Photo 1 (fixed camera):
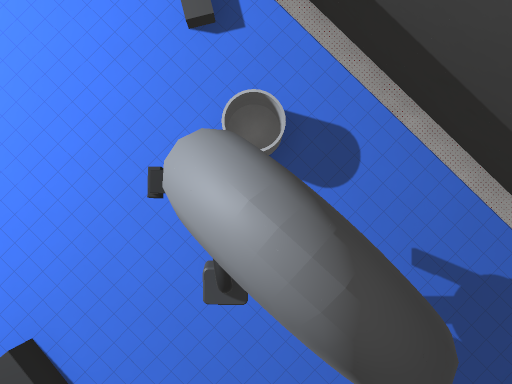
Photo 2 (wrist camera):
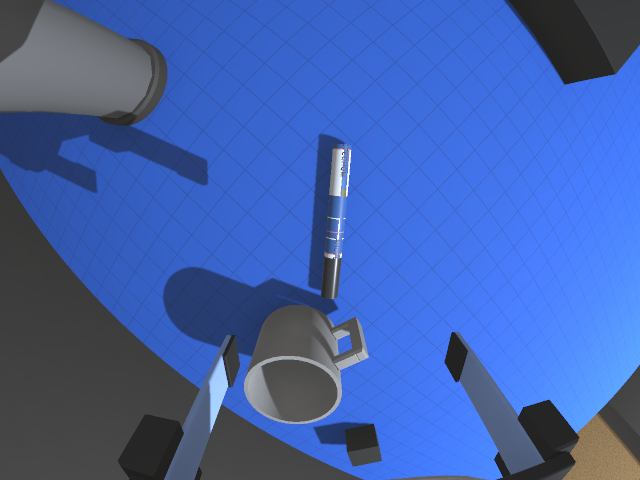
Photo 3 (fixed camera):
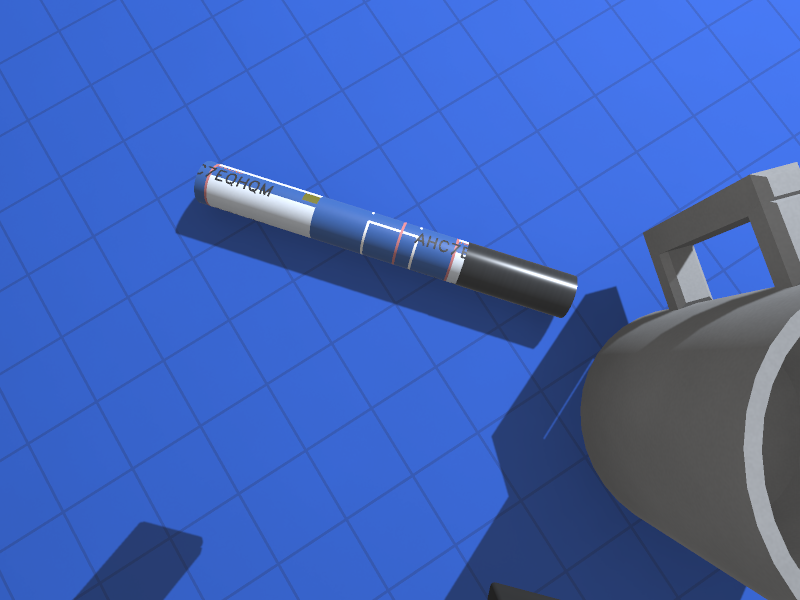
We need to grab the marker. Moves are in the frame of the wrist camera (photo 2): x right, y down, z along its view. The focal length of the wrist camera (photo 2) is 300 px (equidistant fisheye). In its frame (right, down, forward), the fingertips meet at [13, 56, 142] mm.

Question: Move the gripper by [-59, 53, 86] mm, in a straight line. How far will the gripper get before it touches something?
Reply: About 105 mm
